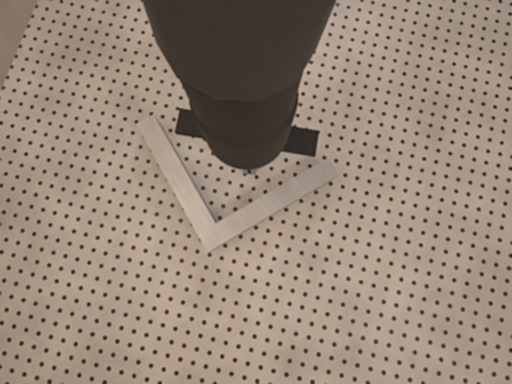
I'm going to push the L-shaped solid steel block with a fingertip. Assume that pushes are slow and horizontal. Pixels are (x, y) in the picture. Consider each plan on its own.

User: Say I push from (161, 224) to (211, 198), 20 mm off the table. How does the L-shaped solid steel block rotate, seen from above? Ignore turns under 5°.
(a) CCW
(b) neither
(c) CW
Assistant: b

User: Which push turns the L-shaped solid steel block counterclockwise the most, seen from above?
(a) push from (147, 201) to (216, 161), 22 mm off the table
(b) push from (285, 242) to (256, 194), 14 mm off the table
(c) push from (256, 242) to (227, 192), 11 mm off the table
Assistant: (b)

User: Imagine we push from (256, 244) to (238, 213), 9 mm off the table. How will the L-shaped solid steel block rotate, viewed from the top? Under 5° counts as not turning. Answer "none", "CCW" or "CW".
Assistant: none

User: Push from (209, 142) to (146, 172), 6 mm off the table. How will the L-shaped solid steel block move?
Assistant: It slides, and turns counterclockwise by about 25° (seen from above).

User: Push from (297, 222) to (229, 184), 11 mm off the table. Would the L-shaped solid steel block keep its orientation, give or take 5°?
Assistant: No.

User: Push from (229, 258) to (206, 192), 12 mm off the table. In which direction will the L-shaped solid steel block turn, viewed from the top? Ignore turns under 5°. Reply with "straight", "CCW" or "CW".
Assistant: CW
